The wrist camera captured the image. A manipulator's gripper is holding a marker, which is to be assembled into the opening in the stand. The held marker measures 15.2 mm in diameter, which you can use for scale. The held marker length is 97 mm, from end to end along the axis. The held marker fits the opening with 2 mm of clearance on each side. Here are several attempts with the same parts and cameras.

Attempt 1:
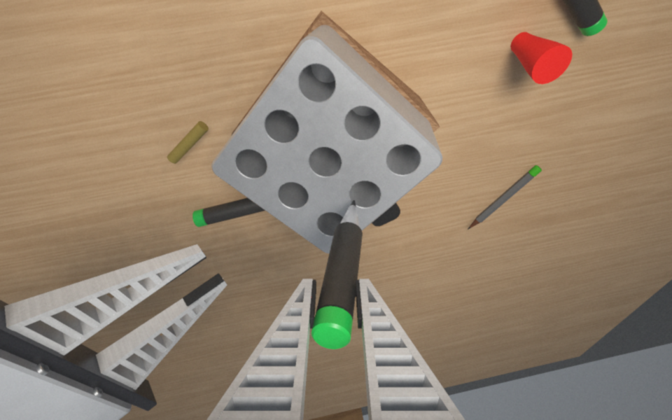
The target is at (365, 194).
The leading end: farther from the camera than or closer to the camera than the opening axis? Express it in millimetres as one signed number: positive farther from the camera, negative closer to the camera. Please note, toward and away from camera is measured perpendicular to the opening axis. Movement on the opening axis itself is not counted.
3.9
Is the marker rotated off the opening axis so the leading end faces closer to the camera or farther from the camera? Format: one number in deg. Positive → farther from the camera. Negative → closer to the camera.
0
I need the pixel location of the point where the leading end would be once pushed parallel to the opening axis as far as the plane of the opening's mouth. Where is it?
(354, 199)
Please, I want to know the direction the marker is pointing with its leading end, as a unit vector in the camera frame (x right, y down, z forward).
[0.13, -0.53, 0.84]

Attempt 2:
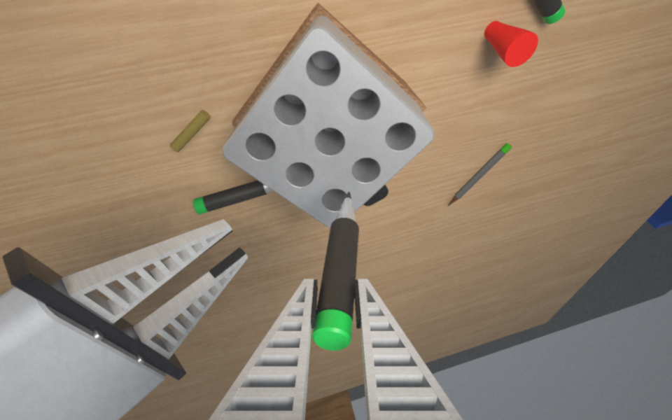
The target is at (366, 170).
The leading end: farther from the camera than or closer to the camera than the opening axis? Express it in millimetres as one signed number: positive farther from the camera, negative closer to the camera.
-1.9
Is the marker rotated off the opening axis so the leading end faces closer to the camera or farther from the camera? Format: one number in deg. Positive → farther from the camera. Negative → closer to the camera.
-3
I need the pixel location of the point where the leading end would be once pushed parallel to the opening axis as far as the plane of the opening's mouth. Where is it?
(347, 170)
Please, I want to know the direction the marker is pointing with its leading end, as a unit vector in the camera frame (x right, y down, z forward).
[0.10, -0.60, 0.79]

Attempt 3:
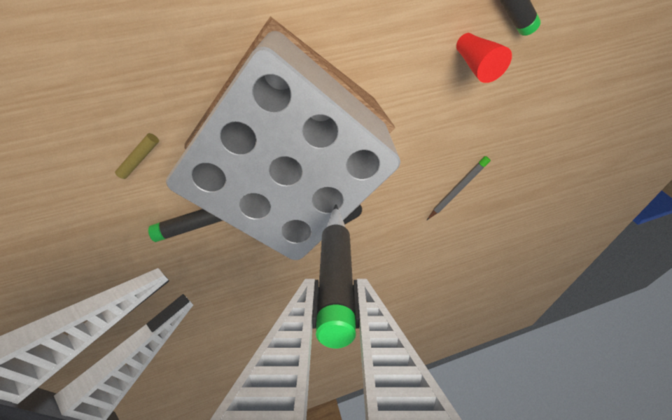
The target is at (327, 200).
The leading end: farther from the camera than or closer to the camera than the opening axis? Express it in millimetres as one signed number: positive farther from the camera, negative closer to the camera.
3.5
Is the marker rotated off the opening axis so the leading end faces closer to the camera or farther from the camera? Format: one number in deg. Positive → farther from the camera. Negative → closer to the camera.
4
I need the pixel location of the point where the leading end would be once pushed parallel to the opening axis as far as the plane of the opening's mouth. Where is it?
(335, 204)
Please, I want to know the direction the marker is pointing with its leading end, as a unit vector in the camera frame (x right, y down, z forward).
[0.00, -0.50, 0.87]

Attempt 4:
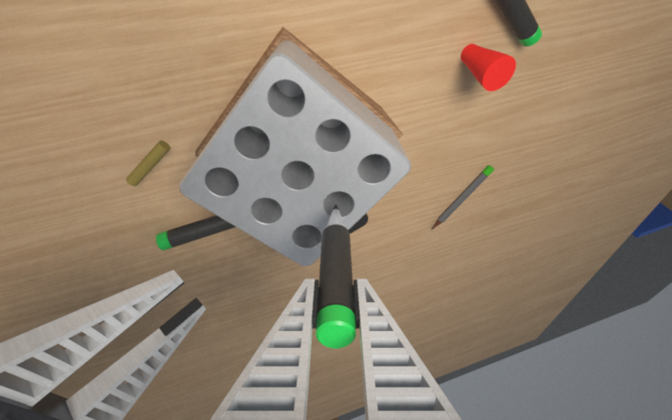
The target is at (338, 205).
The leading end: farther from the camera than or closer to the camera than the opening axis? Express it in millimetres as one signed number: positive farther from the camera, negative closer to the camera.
-0.2
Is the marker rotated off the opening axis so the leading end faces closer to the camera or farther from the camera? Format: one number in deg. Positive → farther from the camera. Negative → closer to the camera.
2
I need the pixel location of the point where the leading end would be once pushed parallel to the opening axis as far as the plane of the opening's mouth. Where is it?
(335, 205)
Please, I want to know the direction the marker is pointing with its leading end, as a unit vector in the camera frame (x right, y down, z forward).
[0.00, -0.50, 0.87]

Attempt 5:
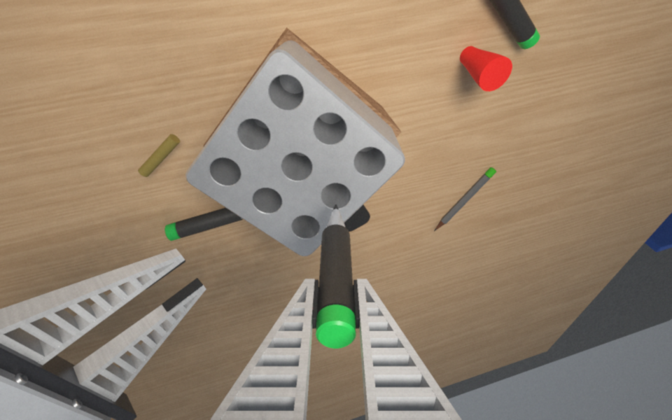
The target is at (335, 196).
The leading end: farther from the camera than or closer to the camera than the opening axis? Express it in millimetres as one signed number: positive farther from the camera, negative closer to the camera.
0.0
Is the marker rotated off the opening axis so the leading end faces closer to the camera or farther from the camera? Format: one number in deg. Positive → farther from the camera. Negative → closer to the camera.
0
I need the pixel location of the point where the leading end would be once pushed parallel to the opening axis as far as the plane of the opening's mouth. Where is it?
(335, 196)
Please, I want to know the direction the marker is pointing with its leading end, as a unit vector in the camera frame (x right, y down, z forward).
[0.00, -0.50, 0.87]

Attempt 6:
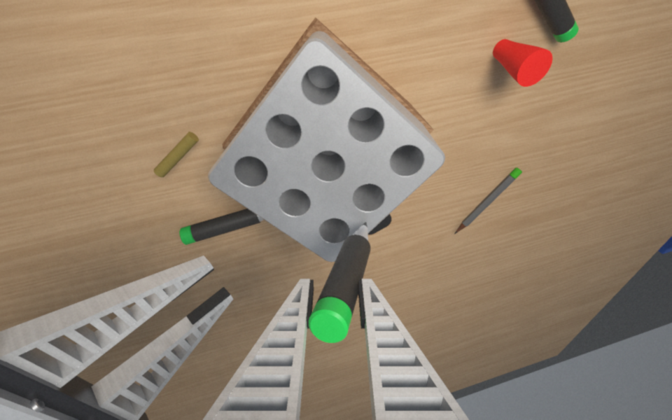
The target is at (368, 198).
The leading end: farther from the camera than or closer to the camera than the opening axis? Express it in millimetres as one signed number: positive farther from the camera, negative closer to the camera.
17.2
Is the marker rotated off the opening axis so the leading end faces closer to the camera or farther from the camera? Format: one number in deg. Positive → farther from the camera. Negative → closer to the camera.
11
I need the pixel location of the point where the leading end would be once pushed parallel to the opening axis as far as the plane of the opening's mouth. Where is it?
(365, 222)
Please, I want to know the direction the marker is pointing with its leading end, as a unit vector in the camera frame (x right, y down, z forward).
[0.22, -0.34, 0.91]

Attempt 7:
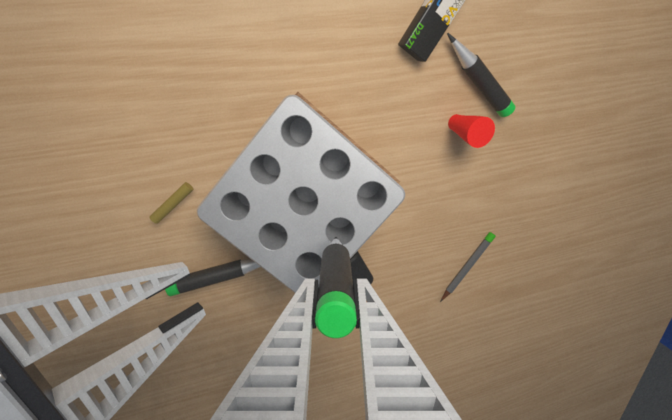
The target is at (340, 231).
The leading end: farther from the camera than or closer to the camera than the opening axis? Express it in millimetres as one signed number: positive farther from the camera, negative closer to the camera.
1.2
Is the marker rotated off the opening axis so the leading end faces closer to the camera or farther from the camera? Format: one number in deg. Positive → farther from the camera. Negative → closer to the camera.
0
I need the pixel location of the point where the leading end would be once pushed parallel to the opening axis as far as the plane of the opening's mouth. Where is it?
(335, 233)
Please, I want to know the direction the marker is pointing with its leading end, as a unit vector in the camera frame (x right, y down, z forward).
[0.00, -0.21, 0.98]

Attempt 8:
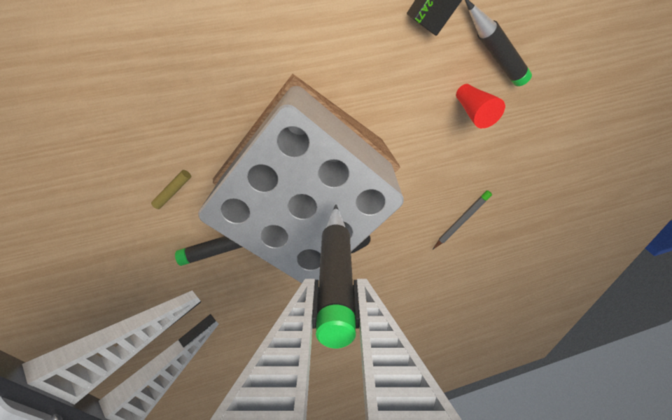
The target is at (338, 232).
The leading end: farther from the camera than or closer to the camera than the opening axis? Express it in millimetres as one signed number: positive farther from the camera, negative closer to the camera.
-28.9
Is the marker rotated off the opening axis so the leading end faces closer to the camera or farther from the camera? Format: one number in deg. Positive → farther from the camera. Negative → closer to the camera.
0
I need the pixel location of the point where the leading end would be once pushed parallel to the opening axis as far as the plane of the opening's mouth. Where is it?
(335, 196)
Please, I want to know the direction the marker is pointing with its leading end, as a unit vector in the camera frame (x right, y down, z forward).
[0.00, -0.50, 0.87]
